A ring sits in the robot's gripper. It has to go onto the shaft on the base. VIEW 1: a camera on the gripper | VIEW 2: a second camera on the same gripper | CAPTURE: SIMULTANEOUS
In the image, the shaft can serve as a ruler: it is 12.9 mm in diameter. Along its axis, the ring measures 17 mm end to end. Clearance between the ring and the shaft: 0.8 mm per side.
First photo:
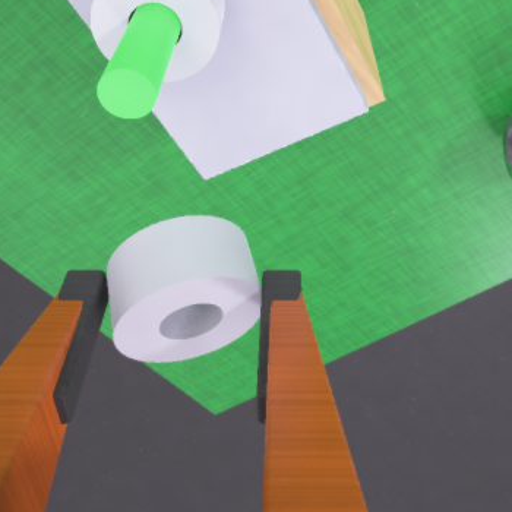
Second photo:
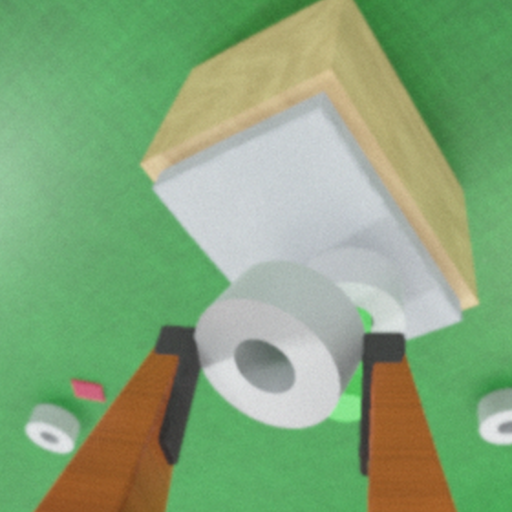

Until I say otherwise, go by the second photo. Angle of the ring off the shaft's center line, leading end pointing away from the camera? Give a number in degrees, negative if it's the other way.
9.0

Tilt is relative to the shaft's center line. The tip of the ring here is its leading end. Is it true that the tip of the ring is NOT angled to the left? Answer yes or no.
yes

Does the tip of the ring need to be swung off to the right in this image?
No.

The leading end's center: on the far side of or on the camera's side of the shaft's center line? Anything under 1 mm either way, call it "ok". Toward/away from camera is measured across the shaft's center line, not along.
Camera's side

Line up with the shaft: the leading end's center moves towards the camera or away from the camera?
Away

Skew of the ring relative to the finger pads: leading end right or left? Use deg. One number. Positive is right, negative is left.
17.3
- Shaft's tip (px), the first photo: [126, 94]
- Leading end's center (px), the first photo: [178, 259]
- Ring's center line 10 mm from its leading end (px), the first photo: [186, 296]
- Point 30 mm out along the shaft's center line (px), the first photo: [88, 183]
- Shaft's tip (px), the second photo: [345, 408]
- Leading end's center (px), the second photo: [296, 324]
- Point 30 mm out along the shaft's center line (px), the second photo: [339, 501]
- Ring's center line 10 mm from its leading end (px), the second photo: [277, 349]
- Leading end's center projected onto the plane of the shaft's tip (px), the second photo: [299, 301]
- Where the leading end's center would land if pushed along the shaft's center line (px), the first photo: [183, 236]

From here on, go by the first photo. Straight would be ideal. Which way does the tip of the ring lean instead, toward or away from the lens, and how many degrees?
Toward the lens, 5.1°

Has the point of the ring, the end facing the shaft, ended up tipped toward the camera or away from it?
Toward the camera
